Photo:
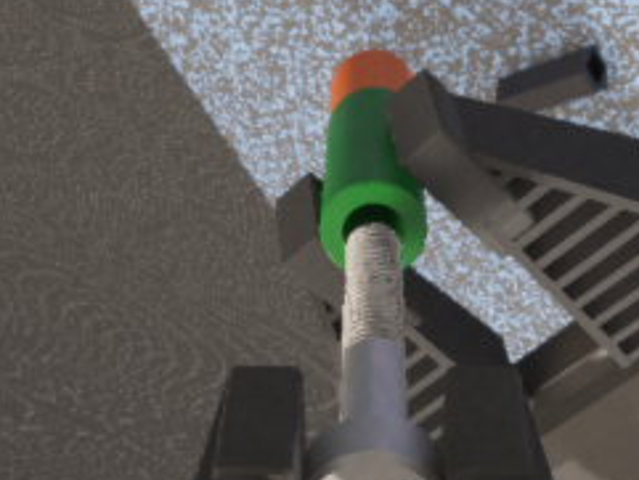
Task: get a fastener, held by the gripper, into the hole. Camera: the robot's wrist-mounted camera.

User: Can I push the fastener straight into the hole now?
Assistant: Yes. It's lined up and straight, so slide it straight in.

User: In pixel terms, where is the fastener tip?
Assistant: [373, 247]

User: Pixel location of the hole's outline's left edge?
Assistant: [341, 232]

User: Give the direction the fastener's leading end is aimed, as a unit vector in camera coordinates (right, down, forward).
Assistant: [0.00, -0.66, 0.75]

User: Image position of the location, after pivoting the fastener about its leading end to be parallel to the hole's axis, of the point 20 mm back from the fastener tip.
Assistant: [373, 325]

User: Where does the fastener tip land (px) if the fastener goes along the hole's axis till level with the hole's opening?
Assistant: [373, 232]
